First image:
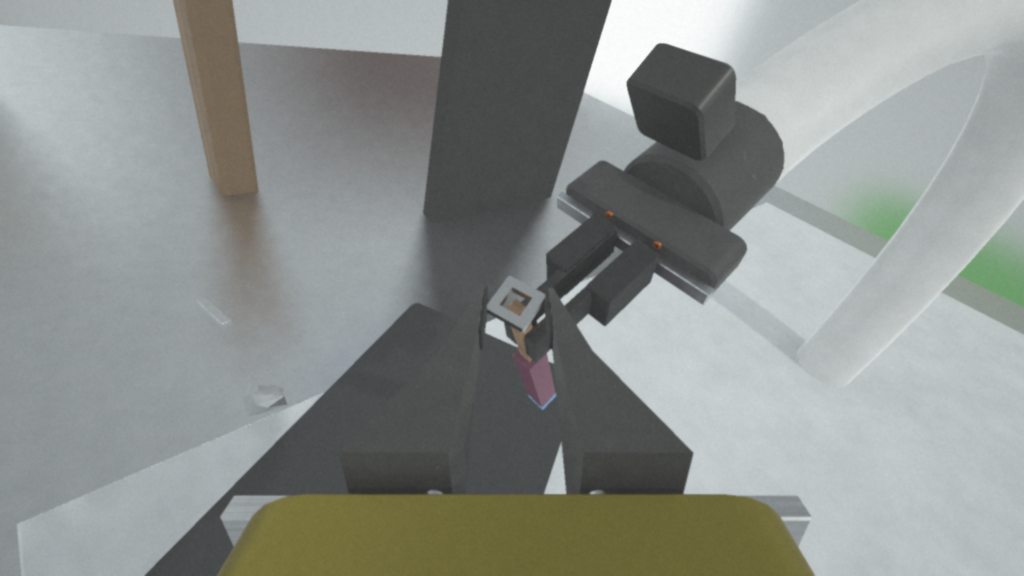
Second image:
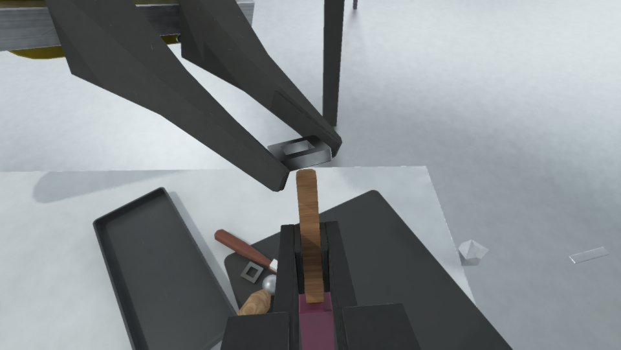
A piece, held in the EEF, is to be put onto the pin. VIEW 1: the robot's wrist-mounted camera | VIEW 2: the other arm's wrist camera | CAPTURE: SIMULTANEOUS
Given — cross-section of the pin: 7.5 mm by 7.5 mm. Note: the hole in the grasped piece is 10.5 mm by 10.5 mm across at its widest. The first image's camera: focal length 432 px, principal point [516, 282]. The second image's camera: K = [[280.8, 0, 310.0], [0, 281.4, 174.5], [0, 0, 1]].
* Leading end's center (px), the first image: [516, 306]
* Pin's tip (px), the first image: [515, 307]
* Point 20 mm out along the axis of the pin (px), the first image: [508, 285]
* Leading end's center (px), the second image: [299, 158]
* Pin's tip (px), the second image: [305, 171]
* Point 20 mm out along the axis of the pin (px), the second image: [301, 116]
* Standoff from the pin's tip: 4.7 mm
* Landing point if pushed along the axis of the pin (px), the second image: [300, 170]
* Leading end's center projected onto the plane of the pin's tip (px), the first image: [517, 310]
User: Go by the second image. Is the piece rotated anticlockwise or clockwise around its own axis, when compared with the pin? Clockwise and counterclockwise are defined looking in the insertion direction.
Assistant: Anticlockwise
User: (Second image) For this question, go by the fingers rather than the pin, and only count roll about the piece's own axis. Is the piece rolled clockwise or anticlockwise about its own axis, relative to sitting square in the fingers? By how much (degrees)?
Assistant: 31.8 deg clockwise
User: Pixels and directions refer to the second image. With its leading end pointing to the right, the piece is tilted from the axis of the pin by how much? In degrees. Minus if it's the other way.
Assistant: 5.6
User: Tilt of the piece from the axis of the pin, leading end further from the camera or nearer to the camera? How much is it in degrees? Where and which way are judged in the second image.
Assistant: 5.5 deg further
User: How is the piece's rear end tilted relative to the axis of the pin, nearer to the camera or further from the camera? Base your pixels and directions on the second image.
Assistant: Nearer
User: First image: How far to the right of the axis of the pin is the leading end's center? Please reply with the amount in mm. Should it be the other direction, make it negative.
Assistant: 0.4
